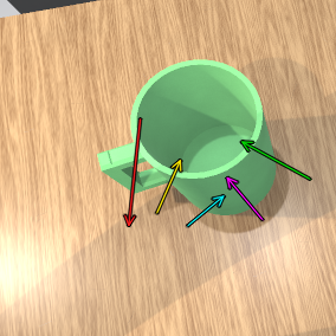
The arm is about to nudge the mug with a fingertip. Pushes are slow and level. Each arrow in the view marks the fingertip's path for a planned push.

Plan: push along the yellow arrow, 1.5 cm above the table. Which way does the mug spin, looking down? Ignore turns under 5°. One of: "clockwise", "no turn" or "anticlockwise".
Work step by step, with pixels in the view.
The push goes from [157, 212] to [180, 160].
In the view, it goes mostly up.
The center of mass is at [208, 153]. Projected to the push's height, it's at [214, 162].
The push's line passes left of the center of mass.
Pushing up, left of the center of mass, turns it clockwise.
Answer: clockwise
